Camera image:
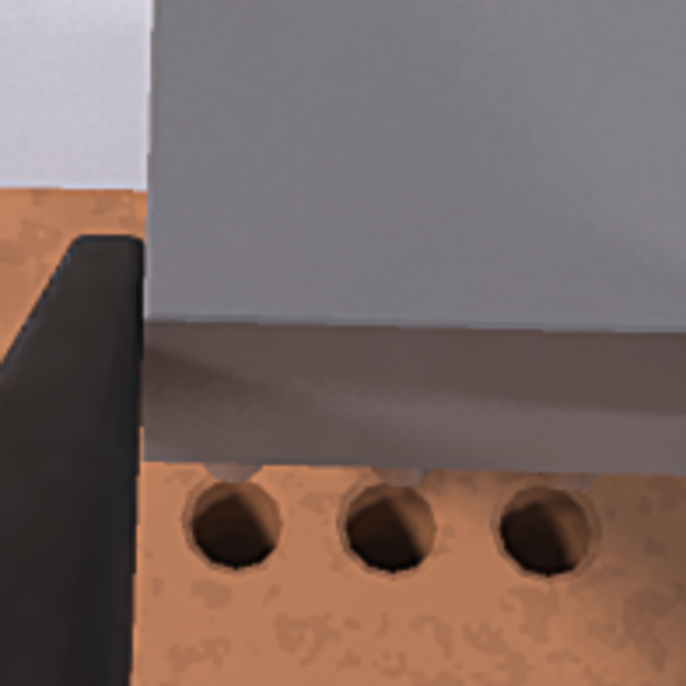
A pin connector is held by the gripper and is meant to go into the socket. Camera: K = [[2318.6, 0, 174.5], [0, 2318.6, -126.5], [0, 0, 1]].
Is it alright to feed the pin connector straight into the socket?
Yes. It's lined up and straight, so guide it straight in.
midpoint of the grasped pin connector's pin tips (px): [397, 375]
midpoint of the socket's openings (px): [389, 449]
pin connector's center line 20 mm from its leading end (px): [426, 258]
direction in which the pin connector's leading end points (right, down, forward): [-0.02, 0.56, 0.83]
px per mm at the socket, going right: 12.8
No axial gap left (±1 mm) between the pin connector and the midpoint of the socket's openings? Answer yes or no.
no
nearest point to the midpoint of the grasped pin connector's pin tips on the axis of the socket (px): [409, 370]
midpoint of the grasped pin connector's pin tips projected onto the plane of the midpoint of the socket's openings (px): [377, 454]
